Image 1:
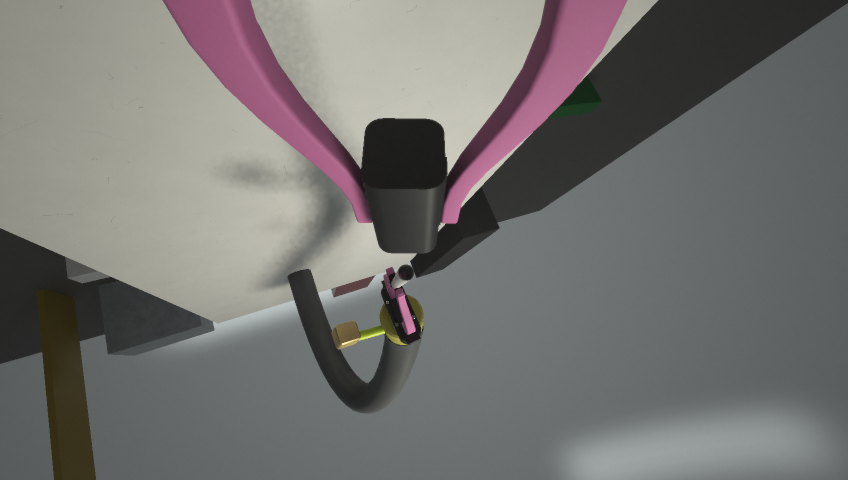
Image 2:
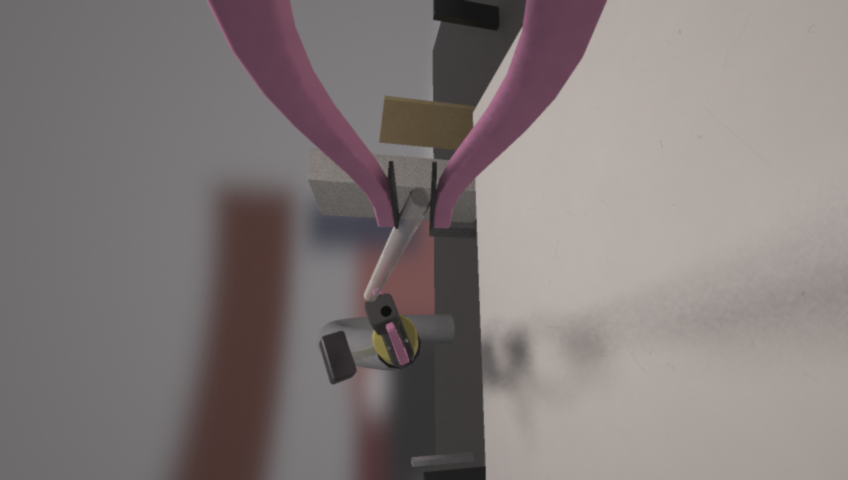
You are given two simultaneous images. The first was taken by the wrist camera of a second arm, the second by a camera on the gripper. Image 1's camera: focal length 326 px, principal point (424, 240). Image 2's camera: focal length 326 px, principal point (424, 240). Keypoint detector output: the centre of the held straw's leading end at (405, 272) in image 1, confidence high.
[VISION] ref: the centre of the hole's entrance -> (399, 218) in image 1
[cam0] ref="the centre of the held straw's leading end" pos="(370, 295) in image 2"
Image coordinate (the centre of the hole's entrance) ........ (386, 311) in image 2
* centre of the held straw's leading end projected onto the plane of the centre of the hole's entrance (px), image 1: (402, 231)
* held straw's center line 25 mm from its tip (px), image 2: (375, 286)
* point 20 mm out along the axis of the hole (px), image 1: (401, 236)
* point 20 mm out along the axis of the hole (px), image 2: (384, 306)
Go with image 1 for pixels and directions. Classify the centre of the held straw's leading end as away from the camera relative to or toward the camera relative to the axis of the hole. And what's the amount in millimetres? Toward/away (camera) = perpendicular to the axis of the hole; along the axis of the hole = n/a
7 mm toward
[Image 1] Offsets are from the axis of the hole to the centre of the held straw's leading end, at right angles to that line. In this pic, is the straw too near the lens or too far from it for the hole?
Too near
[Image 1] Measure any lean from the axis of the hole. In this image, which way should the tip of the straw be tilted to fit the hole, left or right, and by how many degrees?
Left, 4 degrees
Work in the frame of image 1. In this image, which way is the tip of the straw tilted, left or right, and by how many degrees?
Right, 4 degrees
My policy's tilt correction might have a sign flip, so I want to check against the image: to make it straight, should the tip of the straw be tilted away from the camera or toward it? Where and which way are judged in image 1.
The tip should be tilted away from the camera.
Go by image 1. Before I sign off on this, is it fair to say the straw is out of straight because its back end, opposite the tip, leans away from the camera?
Yes
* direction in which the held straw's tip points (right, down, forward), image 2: [-0.28, 0.43, 0.86]
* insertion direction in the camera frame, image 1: [0.02, -0.43, -0.90]
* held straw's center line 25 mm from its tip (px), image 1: (403, 275)
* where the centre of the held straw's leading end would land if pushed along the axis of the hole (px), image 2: (378, 312)
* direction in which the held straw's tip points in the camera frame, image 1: [0.13, -0.18, -0.98]
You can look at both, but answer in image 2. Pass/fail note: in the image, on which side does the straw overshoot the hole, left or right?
Left
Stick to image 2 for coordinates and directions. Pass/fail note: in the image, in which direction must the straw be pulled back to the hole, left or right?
Right
